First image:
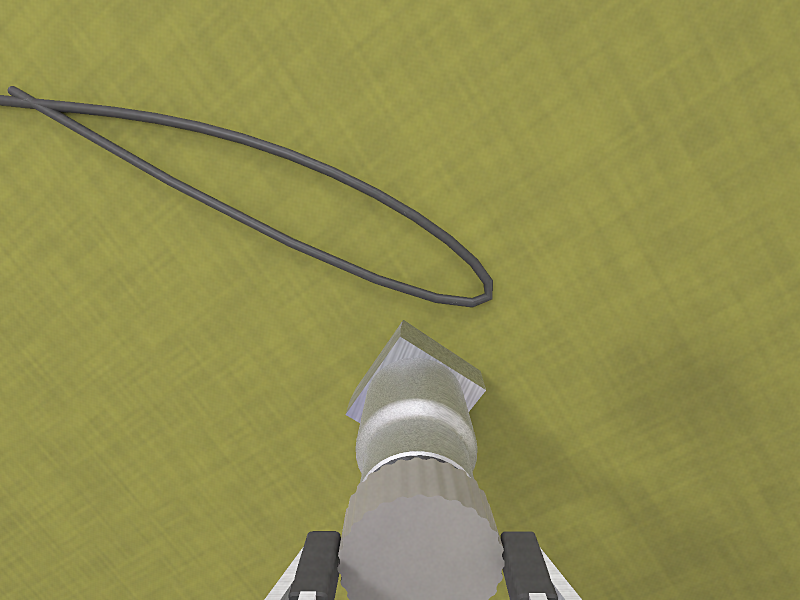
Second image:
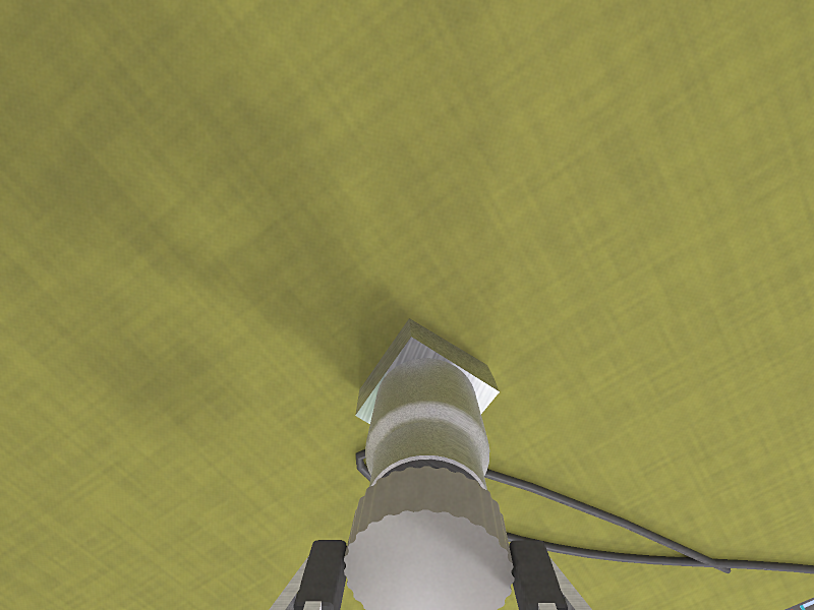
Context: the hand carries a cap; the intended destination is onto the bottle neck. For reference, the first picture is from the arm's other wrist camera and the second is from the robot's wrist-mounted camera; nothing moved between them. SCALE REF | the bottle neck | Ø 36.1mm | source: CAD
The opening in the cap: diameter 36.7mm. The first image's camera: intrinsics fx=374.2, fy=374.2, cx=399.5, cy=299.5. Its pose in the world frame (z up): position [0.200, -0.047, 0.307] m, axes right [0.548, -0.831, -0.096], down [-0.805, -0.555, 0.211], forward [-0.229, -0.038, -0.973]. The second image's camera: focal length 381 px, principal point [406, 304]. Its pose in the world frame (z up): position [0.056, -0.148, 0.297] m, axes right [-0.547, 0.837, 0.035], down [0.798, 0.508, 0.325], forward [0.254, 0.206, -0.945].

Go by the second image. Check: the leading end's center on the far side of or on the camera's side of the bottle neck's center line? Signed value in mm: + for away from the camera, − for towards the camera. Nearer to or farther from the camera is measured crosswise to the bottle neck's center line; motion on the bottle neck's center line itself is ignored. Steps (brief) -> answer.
The second image: leading end at [428, 526], bottle neck at [428, 509]
The first image: leading end at [418, 522], bottle neck at [417, 504]
Let g be the gap along the axis, d the offset away from the second image's camera, and s the offset to the right in the second image
s ≈ 0.0 mm
In the second image it looks 4.2 mm out along the axis: 0.7 g + 0.71 d = 4.2
In the first image it looks 4.2 mm out along the axis: 0.69 g - 0.72 d = 4.2
Solving: g = 6.0 mm, d = 0.0 mm
Final answer: 0.0

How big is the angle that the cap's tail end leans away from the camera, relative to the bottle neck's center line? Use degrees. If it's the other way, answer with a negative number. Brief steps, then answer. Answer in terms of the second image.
If it were straight, the cap would be seen about 46° from end-on
It's seen about 49° from end-on
Its tail end leans 49 - 46 = 3° away from the camera, so its leading end points towards the camera
Final answer: 3
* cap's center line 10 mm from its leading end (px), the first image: [420, 553]
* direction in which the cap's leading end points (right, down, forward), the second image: [0.07, -0.32, 0.95]
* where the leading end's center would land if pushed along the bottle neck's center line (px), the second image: [428, 509]
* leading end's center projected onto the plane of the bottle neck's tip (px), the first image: [417, 505]

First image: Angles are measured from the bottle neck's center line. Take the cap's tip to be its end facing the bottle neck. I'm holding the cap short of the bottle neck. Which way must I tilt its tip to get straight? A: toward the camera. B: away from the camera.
A
